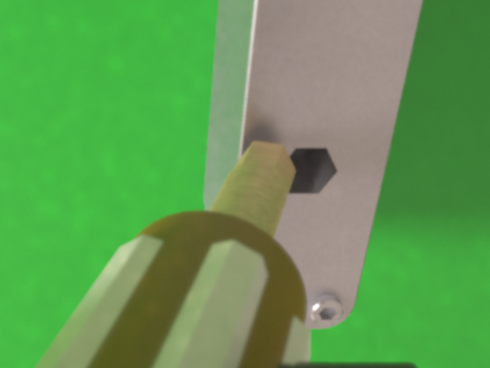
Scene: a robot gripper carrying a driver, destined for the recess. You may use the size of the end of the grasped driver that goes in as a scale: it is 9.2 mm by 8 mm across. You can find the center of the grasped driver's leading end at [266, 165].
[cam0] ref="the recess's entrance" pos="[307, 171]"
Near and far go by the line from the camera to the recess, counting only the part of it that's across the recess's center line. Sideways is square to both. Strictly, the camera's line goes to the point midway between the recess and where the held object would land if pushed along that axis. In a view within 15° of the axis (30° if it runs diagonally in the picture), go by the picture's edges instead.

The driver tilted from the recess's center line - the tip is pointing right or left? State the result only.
Right

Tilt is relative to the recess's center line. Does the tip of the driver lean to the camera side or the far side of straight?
It leans to the far side, by 13°.

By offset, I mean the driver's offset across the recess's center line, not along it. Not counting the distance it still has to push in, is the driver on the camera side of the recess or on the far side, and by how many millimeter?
On the camera side, 6.0 mm.
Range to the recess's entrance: 12.7 cm
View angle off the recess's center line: 32°
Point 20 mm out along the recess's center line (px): [337, 240]
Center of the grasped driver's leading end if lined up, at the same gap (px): [312, 182]
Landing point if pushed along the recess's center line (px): [262, 154]
